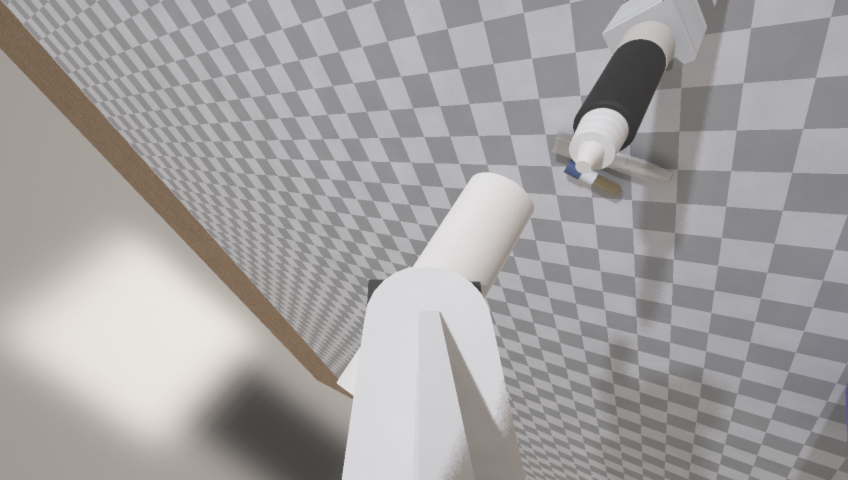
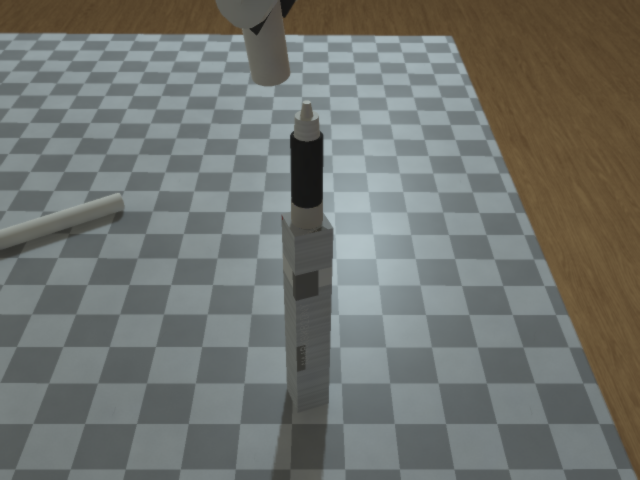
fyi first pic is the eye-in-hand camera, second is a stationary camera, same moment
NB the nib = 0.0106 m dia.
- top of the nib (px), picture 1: (583, 167)
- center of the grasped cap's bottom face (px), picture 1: (501, 196)
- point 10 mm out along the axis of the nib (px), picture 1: (567, 197)
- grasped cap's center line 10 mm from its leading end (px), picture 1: (479, 232)
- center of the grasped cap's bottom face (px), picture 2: (271, 75)
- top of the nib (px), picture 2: (306, 102)
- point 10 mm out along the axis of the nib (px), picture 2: (306, 78)
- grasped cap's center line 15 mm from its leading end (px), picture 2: (265, 40)
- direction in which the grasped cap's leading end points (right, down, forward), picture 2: [0.09, 0.66, 0.75]
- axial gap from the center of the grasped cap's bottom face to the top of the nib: 11 mm
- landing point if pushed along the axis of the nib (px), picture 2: (272, 102)
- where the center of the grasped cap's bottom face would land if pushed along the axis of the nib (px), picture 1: (521, 165)
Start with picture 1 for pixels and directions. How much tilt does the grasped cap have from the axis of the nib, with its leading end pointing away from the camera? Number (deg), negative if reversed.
-12
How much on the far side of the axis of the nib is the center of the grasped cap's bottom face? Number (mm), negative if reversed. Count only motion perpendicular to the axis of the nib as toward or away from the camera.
7
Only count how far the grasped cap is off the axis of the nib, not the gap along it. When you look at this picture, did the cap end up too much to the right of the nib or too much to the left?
left
